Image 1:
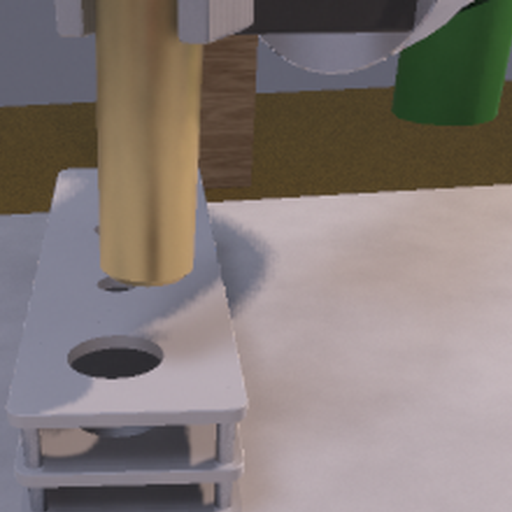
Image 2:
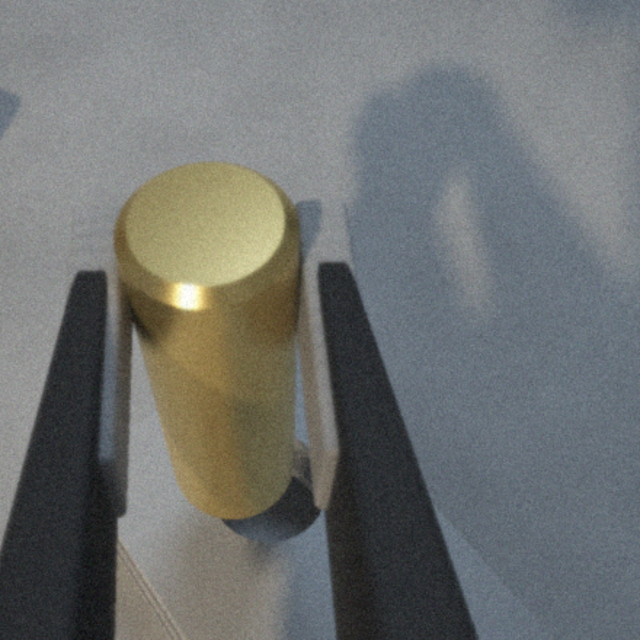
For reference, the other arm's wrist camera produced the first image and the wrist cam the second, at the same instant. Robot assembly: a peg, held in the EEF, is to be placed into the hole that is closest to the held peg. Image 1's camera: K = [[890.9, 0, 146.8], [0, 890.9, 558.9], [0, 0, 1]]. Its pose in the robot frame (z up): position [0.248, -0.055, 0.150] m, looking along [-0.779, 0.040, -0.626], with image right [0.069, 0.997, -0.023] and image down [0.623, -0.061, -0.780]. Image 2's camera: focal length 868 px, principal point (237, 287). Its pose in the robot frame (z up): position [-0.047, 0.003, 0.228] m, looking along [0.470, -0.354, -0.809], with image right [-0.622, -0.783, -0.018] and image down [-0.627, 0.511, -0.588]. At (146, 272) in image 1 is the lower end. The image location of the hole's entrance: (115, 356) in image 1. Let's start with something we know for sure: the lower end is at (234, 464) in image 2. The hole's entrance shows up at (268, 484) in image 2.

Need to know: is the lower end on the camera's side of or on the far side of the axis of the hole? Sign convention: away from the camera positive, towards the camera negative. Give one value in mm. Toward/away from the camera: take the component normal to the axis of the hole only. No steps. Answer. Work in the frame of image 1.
0.2

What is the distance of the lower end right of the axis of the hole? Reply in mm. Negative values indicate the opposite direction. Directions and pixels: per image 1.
9.4

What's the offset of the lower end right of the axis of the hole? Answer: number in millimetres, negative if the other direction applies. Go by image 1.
9.4

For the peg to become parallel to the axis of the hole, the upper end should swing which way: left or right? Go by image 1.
Left

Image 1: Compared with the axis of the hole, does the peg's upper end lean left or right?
Right
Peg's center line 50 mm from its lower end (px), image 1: (149, 60)
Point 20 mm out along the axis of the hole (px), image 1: (112, 287)
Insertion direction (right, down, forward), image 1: [0.02, 0.78, 0.63]
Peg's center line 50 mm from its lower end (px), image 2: (219, 340)
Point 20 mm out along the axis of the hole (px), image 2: (269, 447)
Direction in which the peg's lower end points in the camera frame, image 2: [0.04, 0.57, 0.82]
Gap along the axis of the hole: 23.9 mm
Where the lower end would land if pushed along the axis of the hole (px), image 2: (236, 508)
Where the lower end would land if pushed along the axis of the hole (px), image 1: (148, 354)

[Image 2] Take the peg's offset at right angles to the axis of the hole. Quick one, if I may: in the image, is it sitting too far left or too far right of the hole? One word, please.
left
